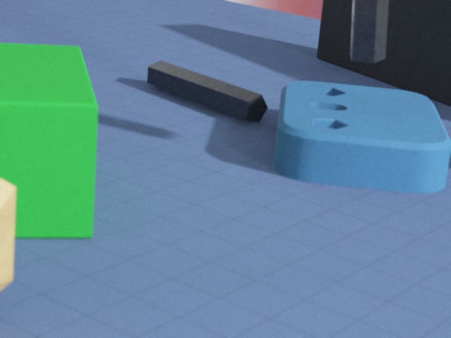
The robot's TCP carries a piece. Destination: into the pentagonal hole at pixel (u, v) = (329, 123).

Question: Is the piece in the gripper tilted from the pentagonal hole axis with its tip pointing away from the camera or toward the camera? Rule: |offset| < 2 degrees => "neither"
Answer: away
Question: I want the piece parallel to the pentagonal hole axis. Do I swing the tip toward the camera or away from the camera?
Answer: toward
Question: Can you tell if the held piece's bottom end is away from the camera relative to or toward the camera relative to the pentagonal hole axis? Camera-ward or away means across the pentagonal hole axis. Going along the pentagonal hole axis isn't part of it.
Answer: toward
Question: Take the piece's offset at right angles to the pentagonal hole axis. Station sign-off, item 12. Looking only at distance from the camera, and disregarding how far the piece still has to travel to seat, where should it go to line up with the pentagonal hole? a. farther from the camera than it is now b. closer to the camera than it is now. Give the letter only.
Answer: a
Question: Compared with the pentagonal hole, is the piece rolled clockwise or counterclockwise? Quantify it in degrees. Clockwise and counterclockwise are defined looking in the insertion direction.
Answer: 2 degrees counterclockwise
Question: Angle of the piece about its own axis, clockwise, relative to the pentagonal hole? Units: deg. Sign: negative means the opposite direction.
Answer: -2
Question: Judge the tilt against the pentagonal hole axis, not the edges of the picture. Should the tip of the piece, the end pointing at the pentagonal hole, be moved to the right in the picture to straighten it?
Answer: No
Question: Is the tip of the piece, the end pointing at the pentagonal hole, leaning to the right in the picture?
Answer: Yes
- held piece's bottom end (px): (366, 58)
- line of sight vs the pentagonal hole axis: 75 degrees
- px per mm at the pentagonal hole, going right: 4.0
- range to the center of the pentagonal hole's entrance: 26.0 cm
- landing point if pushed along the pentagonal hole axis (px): (356, 133)
